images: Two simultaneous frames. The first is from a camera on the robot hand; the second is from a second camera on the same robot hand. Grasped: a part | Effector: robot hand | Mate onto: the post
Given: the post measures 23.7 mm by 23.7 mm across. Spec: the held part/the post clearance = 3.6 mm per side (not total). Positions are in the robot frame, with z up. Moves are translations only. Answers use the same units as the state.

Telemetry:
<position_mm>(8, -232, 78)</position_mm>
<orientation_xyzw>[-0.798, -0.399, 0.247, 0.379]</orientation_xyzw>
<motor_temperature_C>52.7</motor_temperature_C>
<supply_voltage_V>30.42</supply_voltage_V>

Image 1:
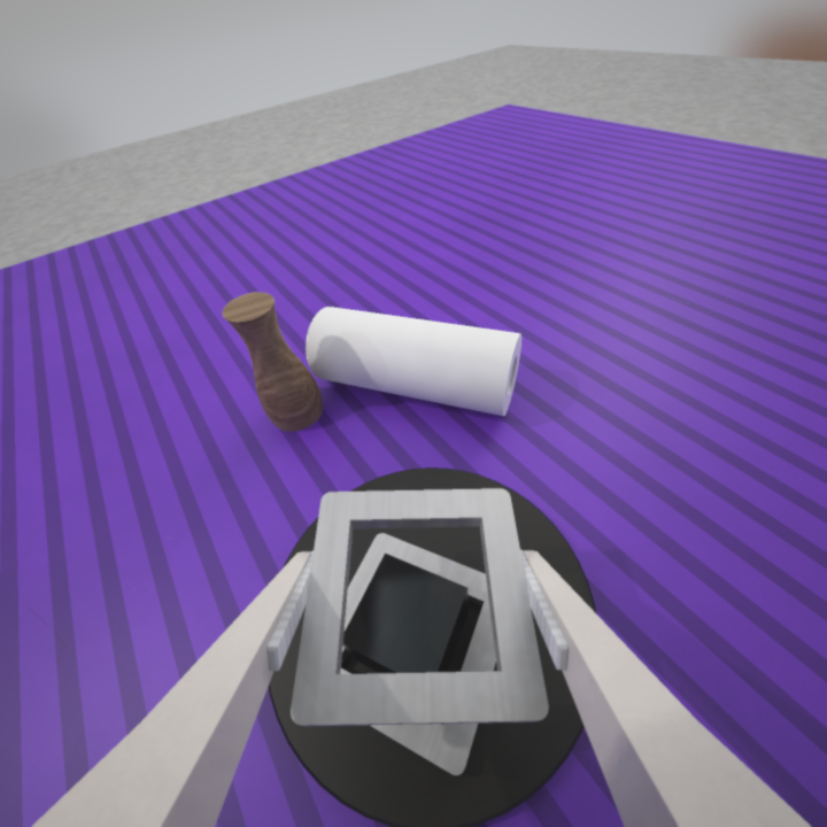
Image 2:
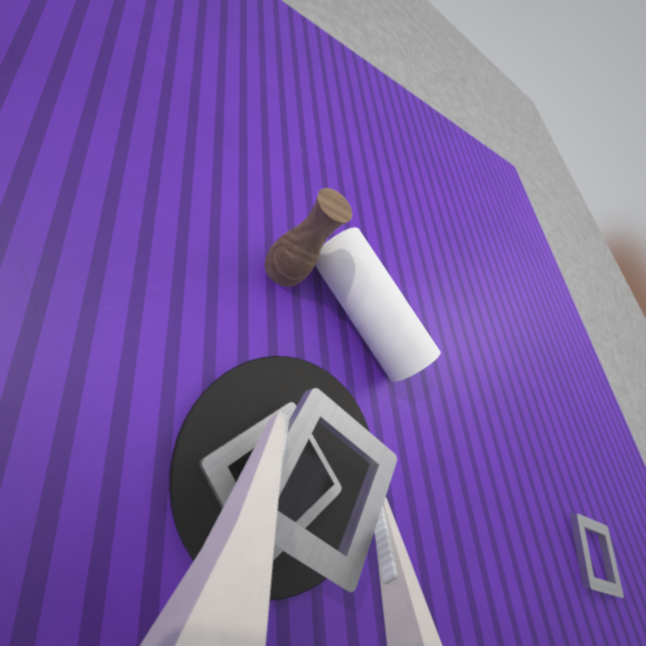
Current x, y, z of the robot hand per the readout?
(8, -232, 78)

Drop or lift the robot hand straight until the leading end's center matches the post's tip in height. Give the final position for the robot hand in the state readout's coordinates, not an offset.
(8, -232, 65)

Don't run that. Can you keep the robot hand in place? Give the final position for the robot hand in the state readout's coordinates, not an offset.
(8, -232, 78)
